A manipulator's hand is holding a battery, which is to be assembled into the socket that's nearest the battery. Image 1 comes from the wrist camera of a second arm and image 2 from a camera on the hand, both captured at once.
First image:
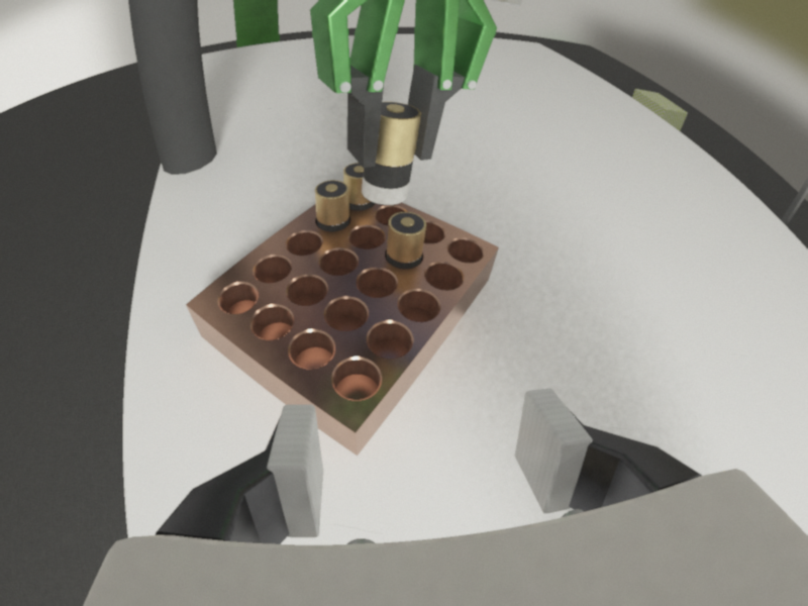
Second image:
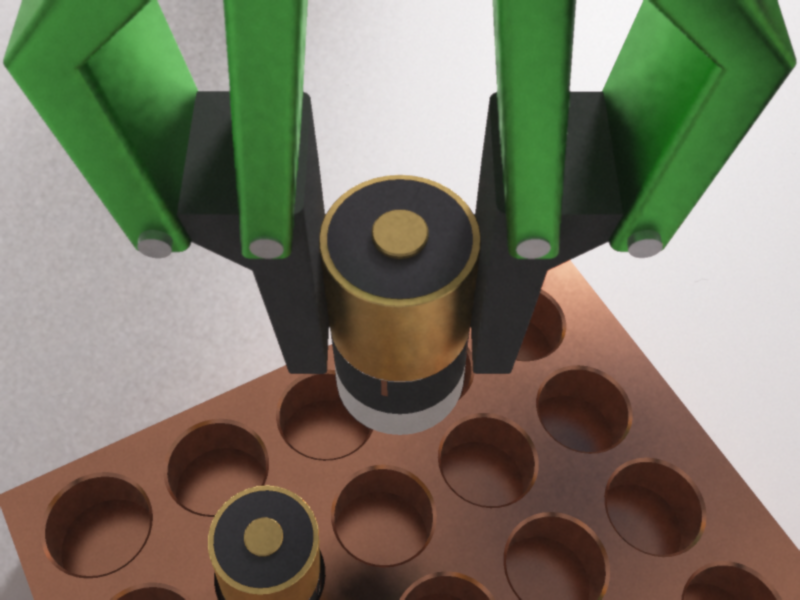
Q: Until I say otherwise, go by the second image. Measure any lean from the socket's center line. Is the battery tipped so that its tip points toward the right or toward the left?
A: Its tip points toward the right.

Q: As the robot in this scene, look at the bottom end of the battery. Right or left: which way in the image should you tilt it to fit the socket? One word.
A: left

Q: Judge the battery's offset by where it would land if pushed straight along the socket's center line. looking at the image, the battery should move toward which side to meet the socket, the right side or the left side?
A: the right side

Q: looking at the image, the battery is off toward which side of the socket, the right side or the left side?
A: the left side

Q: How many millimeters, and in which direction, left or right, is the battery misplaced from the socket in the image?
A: 1.4 mm, left

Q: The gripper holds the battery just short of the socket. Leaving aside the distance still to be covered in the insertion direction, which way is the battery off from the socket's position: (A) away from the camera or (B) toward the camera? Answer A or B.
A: A

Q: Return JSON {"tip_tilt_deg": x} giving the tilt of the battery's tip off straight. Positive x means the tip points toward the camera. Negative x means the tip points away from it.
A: {"tip_tilt_deg": -2}

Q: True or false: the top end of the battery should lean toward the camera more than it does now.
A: False

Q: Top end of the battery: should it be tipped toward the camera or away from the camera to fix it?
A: away
